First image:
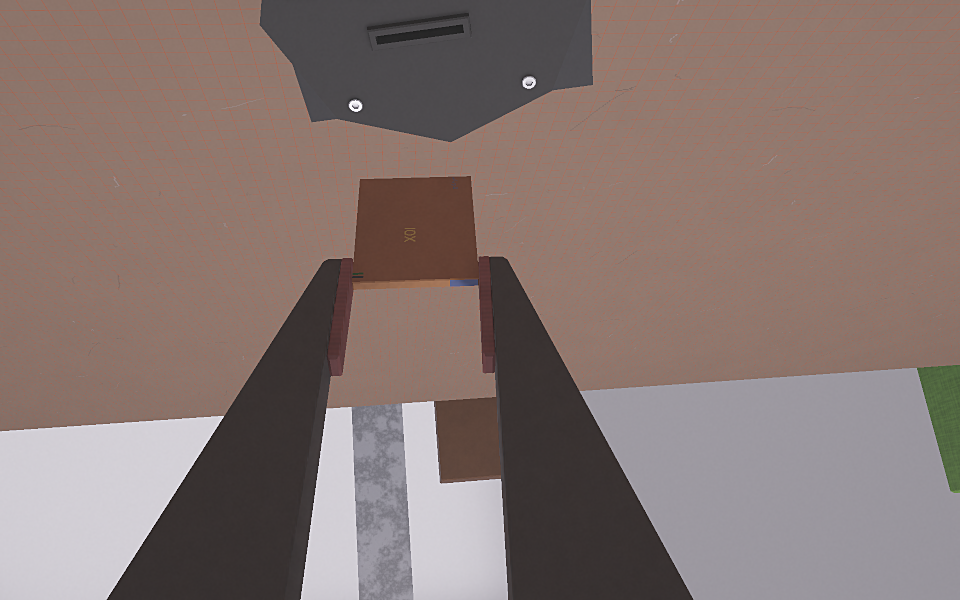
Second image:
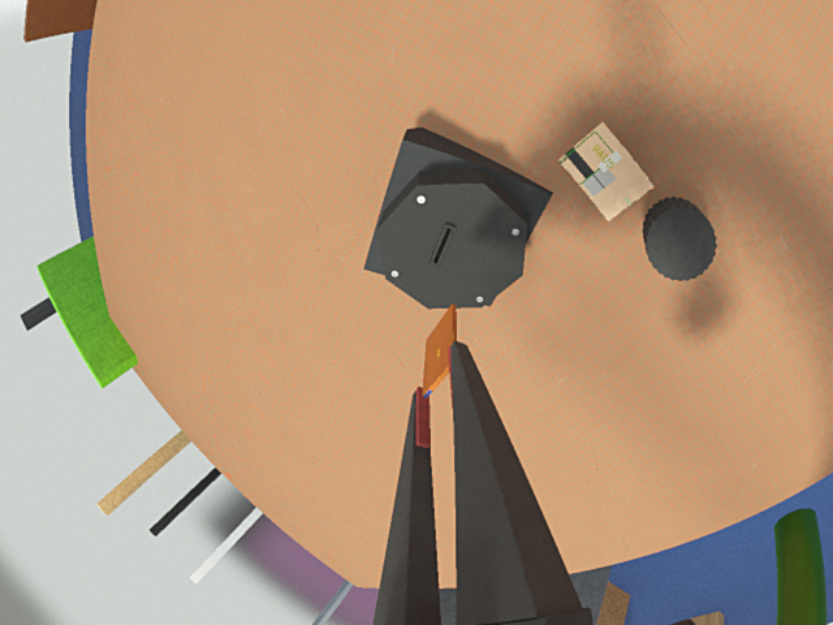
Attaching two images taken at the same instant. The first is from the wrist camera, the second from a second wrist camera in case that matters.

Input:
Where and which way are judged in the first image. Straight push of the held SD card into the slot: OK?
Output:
No. Twist the held SD card 8° anticlockwise, as seen from its back end. Then slide it straight in.
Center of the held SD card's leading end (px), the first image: (415, 180)
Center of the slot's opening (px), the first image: (419, 34)
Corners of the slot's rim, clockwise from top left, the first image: (375, 36), (462, 24), (464, 32), (377, 44)
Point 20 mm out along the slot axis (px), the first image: (418, 72)
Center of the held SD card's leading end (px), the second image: (440, 323)
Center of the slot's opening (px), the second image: (442, 246)
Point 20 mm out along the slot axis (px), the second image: (441, 265)
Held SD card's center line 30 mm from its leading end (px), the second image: (438, 377)
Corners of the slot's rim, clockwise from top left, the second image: (447, 227), (451, 229), (437, 263), (433, 262)
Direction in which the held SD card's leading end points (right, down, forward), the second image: [0.07, -0.66, 0.75]
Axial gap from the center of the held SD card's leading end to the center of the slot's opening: 65 mm
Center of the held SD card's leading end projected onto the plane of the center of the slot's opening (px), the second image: (442, 246)
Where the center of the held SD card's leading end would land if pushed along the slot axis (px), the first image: (419, 34)
